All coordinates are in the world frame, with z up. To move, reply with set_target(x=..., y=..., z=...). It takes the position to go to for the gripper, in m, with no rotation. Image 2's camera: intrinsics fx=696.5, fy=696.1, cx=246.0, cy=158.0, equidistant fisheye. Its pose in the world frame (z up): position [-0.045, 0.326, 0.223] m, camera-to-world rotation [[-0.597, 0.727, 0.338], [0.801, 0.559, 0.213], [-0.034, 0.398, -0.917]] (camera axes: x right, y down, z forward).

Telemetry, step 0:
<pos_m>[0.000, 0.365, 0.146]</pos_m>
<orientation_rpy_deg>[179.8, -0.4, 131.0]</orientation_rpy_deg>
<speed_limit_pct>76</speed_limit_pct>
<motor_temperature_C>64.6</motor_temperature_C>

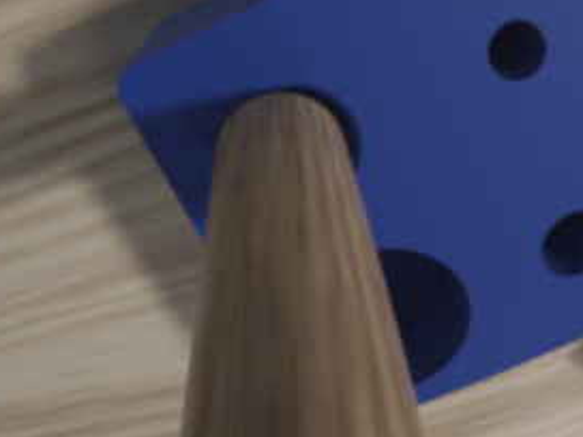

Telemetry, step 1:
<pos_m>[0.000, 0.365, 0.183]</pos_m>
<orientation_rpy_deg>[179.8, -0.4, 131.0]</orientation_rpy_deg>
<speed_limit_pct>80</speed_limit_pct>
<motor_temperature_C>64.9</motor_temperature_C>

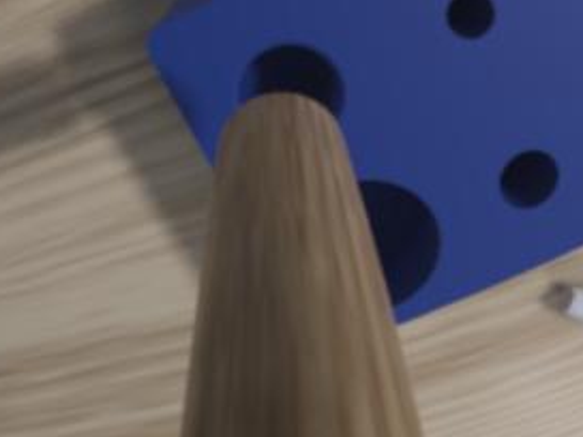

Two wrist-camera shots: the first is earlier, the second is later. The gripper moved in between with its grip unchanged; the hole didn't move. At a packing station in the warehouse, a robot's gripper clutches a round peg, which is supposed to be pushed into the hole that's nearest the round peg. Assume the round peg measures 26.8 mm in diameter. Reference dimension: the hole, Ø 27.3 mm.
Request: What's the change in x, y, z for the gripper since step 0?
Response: [0.000, 0.000, 0.037]
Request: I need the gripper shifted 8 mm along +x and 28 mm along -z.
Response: set_target(x=0.008, y=0.365, z=0.155)
